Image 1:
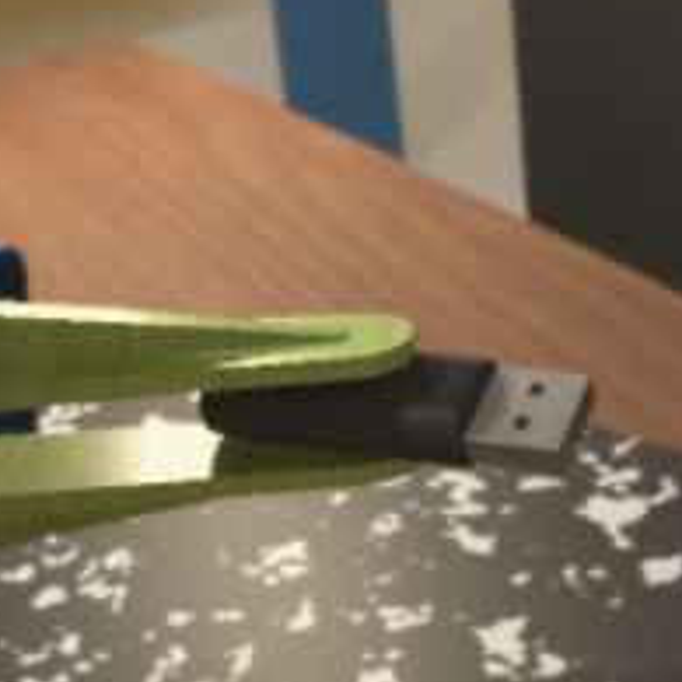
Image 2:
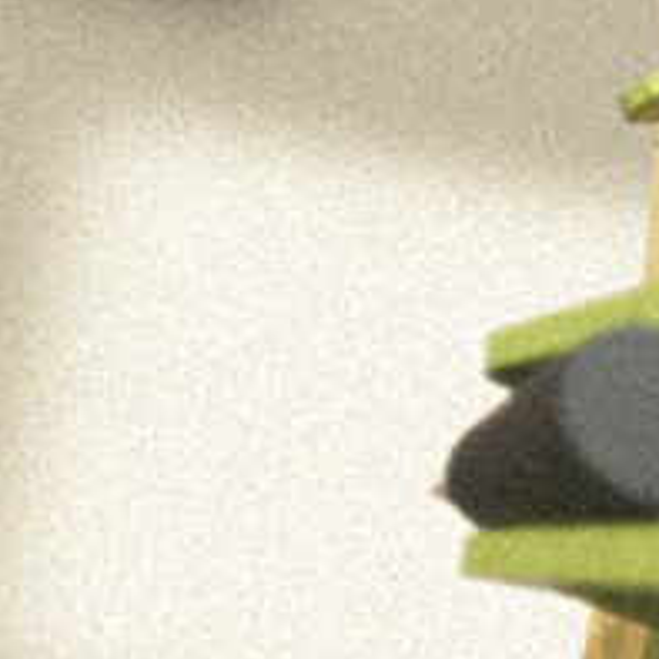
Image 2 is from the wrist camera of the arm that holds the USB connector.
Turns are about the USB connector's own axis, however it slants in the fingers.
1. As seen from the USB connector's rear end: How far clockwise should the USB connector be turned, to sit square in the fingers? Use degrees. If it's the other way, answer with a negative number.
-23
